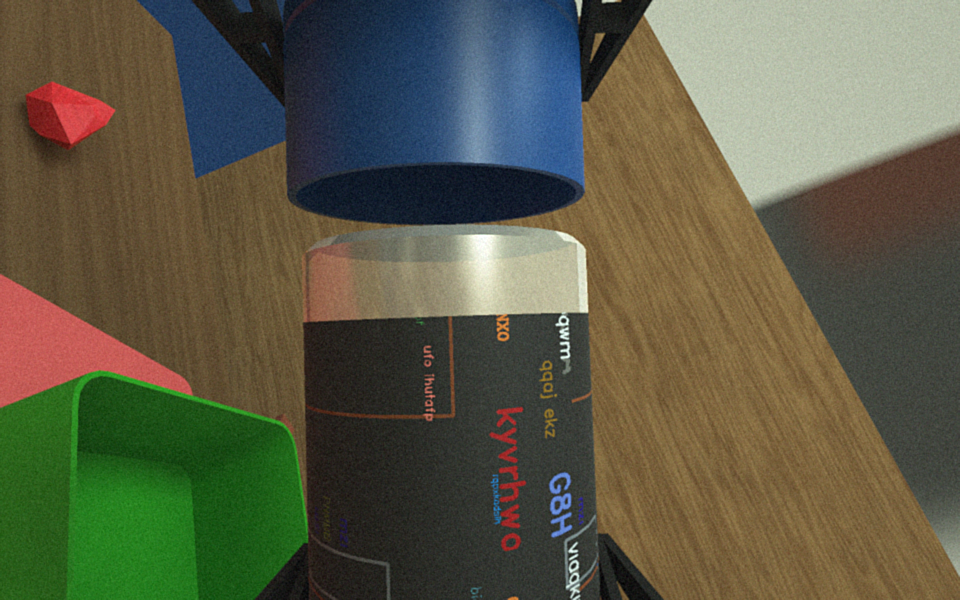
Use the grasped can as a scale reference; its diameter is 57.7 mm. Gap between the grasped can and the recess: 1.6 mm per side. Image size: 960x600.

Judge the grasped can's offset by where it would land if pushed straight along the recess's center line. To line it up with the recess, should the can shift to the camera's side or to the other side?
the other side
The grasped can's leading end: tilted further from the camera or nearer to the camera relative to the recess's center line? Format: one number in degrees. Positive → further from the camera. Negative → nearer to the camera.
1
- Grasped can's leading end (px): (445, 247)
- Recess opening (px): (438, 201)
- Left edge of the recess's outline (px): (301, 204)
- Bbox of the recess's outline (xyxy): [296, 164, 576, 224]
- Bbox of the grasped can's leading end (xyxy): [313, 224, 574, 262]
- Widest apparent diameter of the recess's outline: 280 px
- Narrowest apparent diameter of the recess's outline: 59 px
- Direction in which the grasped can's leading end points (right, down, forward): [-0.03, -1.00, 0.04]
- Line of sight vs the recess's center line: 78°
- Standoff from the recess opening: 11 mm
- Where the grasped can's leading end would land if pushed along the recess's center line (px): (444, 194)
